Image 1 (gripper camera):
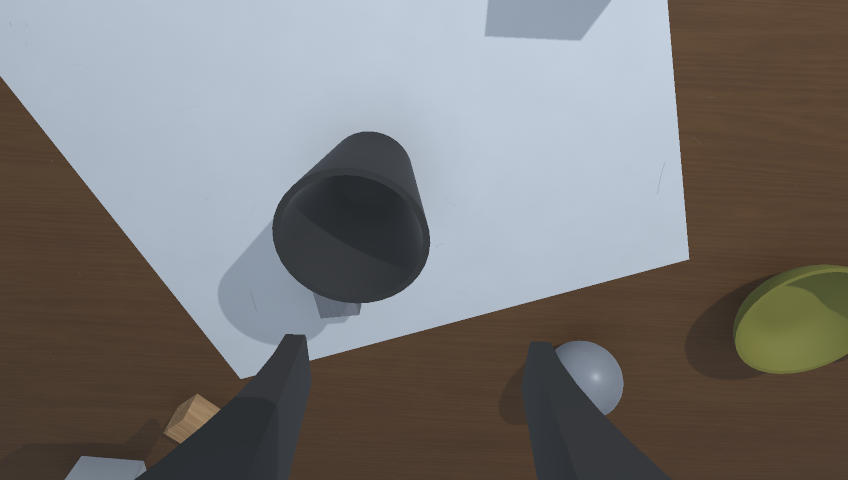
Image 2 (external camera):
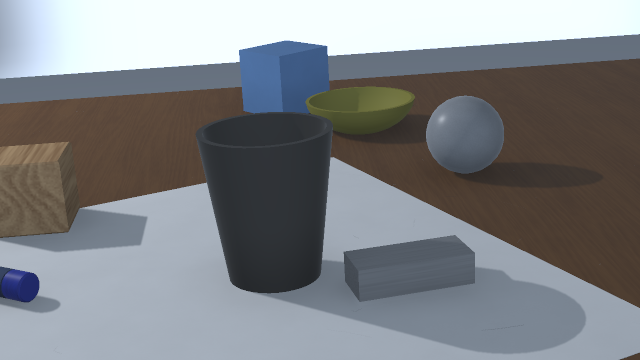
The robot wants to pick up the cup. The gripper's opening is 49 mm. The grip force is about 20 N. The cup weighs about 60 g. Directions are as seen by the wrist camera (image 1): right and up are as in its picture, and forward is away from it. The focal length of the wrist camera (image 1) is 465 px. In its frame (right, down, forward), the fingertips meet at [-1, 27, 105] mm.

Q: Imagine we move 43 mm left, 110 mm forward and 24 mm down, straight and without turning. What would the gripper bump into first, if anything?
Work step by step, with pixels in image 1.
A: Path of the gripper's tip: [417, 361] to [328, 350]
Height above the table: 200 mm to 119 mm
Nothing is in the way.
Answer: Nothing

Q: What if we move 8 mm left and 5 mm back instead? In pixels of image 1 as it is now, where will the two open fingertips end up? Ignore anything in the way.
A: [268, 363] and [495, 370]

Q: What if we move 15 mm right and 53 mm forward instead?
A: [391, 318] and [535, 322]
